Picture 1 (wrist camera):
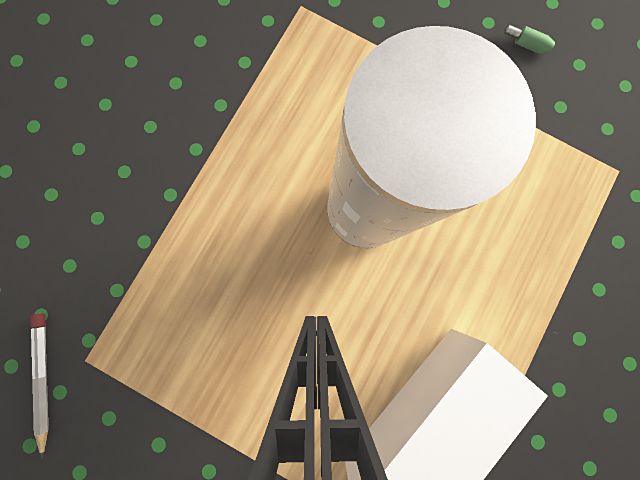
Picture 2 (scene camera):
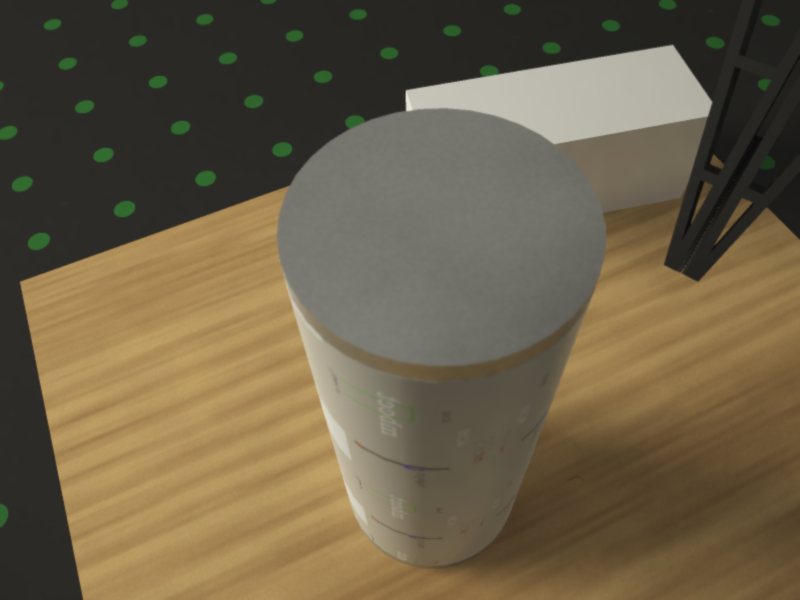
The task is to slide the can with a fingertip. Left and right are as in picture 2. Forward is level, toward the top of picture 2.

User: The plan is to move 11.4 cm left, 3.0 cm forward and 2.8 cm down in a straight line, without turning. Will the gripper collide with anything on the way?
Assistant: No.
